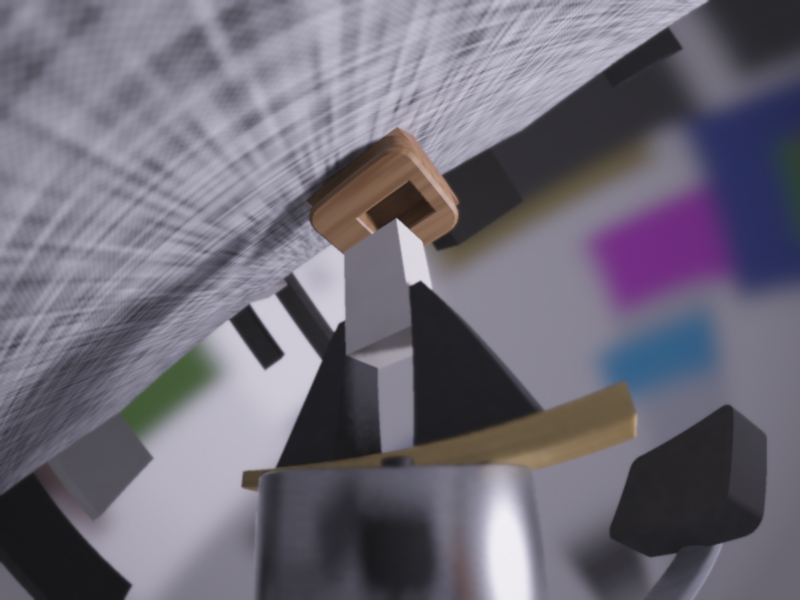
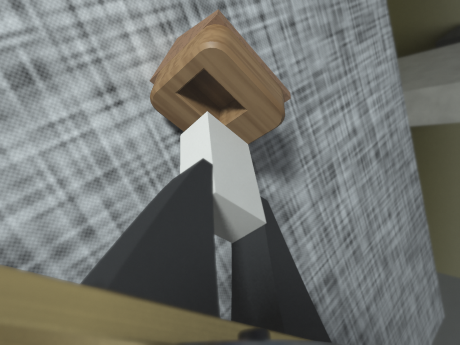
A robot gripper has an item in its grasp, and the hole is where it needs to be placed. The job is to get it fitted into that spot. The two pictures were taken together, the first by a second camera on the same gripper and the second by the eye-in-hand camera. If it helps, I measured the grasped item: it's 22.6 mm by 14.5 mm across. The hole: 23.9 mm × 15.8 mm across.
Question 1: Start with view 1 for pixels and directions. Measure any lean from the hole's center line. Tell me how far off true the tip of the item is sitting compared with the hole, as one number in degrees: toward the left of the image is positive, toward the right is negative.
2°
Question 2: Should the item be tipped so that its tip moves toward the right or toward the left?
Its tip should move toward the right.
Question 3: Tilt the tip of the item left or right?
Right
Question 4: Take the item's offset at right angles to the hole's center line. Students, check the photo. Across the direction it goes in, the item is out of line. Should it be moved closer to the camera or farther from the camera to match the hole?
Closer
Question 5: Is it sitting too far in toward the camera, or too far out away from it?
Too far out away from it
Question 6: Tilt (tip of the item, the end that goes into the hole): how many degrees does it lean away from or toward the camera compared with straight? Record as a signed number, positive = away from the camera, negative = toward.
-10°
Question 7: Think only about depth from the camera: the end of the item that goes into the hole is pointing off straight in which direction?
Toward the camera
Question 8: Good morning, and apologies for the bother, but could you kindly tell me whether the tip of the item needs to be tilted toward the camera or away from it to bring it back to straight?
Away
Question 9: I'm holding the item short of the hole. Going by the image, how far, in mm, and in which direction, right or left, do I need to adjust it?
5.5 mm, right
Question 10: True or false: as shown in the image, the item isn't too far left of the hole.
False
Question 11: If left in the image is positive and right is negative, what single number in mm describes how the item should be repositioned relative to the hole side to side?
-5.5 mm
